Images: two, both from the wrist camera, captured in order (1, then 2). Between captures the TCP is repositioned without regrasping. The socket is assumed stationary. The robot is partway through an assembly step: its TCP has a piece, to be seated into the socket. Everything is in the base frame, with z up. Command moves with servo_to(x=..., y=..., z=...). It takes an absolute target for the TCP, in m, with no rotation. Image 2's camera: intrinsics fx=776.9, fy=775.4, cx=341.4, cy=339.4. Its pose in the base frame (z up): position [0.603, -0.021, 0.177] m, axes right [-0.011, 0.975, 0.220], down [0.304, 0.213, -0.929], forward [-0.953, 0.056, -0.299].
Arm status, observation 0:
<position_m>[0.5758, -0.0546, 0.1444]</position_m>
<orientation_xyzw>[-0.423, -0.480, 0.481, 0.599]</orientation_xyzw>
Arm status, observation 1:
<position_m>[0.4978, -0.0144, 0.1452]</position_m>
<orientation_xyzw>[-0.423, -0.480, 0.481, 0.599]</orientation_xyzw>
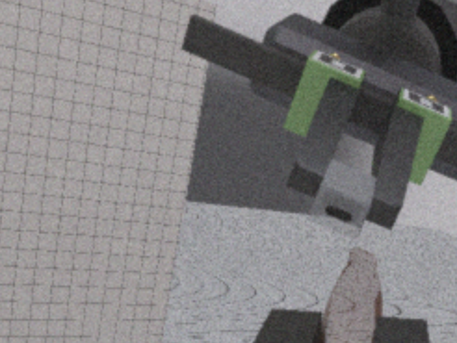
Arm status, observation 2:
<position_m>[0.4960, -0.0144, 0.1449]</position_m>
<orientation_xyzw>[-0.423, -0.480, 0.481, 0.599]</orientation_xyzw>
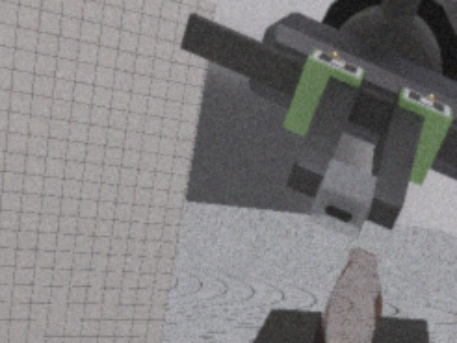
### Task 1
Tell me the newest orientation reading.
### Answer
[-0.423, -0.480, 0.481, 0.599]
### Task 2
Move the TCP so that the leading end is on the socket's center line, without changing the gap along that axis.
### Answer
servo_to(x=0.4953, y=-0.0211, z=0.1426)
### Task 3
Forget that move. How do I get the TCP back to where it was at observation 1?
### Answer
servo_to(x=0.4978, y=-0.0144, z=0.1452)
